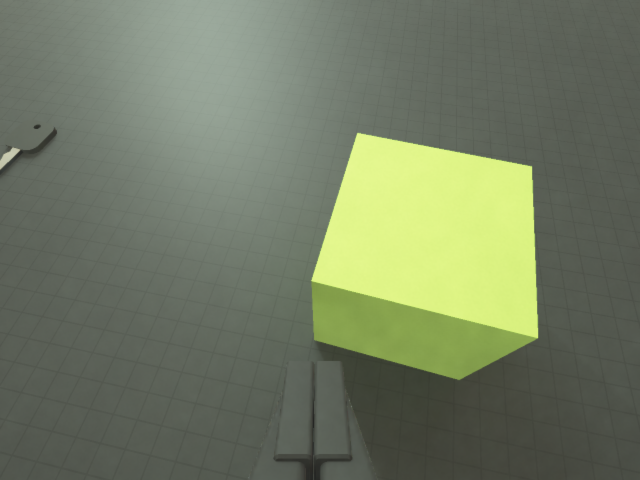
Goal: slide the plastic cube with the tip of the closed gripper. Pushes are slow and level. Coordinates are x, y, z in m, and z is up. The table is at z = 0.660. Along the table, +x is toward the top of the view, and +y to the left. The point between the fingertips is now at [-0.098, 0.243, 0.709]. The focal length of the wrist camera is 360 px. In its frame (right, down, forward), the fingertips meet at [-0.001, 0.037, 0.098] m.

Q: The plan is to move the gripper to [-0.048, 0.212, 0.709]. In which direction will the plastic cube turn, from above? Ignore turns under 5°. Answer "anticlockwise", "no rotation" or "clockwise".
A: clockwise
